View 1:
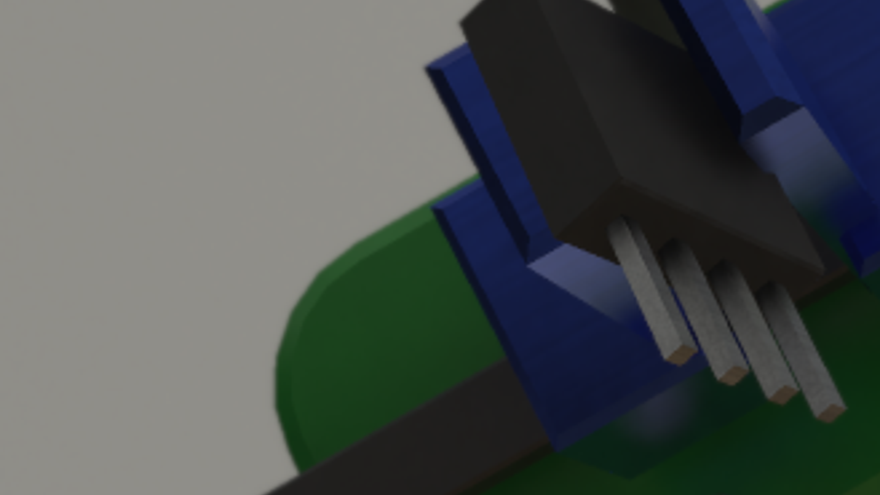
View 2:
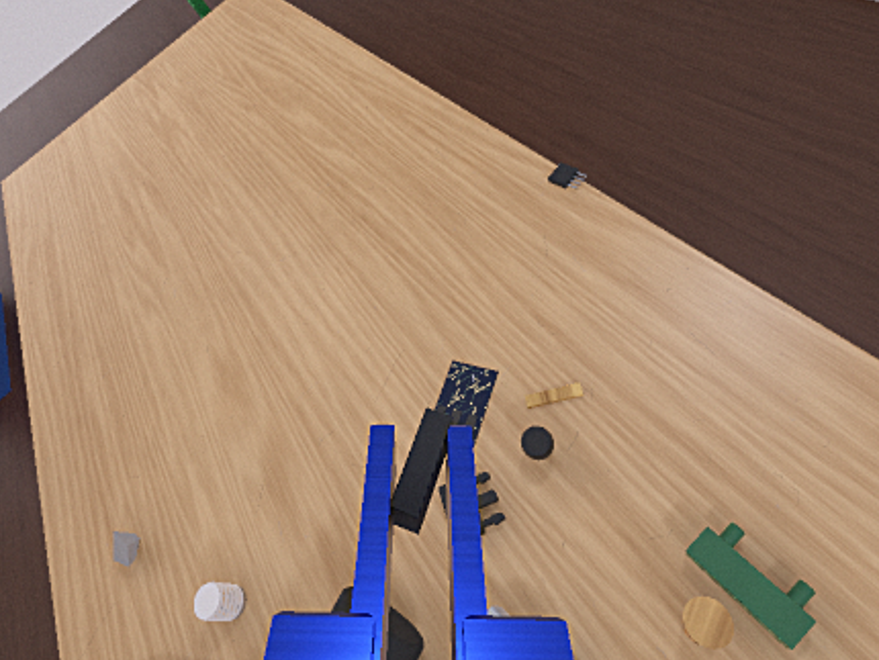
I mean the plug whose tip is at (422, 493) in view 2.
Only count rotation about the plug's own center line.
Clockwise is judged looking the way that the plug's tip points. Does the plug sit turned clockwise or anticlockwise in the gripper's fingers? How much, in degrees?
20° clockwise
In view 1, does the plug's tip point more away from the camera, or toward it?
Toward
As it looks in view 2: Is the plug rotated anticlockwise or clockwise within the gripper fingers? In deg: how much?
20° clockwise
